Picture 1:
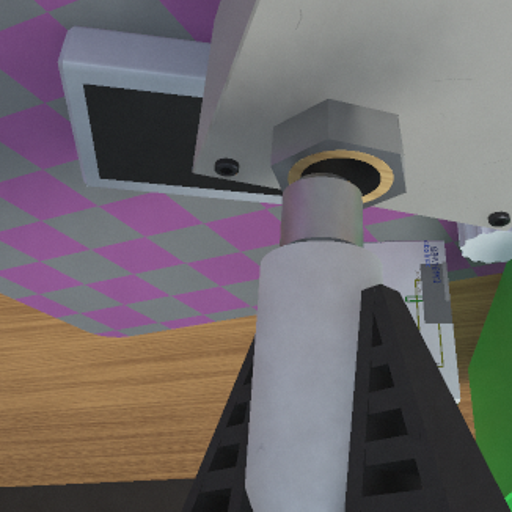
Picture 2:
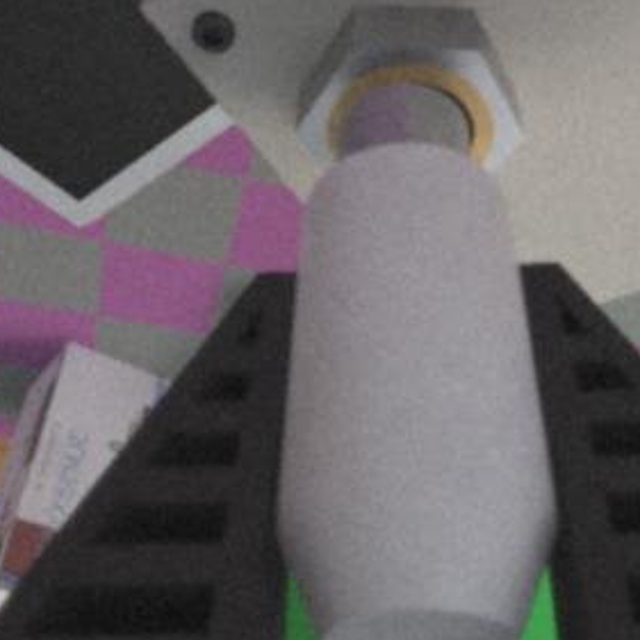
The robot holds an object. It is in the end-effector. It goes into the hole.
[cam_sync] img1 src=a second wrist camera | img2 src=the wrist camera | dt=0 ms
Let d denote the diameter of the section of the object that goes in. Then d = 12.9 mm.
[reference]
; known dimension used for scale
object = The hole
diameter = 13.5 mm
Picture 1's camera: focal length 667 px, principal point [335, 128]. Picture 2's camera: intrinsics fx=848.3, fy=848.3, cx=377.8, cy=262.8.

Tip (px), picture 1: [322, 187]
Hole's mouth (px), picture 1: [340, 179]
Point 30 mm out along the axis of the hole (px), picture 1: [341, 362]
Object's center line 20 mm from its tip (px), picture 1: [320, 306]
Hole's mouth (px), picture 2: [410, 135]
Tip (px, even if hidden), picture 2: [402, 125]
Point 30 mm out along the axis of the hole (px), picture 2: [420, 368]
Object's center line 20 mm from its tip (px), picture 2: [407, 273]
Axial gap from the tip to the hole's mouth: 2.7 mm
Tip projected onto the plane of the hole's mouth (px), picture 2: [402, 109]
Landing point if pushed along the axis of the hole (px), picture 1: [322, 173]
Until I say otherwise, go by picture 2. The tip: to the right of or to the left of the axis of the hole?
Left
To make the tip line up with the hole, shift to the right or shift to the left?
Right
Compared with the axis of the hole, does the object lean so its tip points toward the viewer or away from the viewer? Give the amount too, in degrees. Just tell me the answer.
0 degrees
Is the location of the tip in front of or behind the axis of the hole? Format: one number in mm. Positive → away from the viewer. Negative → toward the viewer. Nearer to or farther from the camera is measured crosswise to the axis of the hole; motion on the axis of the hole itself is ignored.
-3.5
